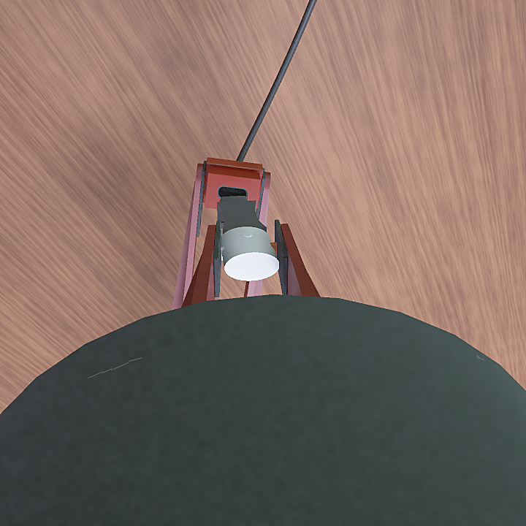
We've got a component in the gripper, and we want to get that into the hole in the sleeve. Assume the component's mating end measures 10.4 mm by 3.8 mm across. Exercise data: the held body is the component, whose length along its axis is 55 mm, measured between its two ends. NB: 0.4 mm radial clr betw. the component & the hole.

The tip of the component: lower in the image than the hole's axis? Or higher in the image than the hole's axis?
higher

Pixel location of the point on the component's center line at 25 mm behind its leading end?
[240, 226]

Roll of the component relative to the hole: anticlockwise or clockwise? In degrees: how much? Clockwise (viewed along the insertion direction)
8 degrees anticlockwise

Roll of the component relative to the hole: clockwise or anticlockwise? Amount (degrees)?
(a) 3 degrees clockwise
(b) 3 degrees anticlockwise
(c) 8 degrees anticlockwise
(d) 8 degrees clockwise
c

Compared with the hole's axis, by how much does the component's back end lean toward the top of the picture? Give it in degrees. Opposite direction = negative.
-4

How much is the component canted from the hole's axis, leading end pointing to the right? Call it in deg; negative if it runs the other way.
-5

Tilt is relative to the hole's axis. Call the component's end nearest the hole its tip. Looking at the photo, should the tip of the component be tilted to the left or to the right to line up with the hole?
To the right.

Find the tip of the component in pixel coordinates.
[233, 200]

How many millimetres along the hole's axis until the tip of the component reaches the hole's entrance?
Can't tell exactly from nearly end-on: probably 8 to 32 mm. A side view would help.

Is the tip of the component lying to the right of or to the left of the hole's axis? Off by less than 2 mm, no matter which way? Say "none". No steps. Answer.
none

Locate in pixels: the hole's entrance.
[232, 193]

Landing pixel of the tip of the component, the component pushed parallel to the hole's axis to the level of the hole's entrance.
[233, 188]

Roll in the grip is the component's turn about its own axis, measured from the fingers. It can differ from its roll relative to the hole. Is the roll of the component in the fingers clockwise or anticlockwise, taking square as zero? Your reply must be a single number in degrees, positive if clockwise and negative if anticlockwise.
0
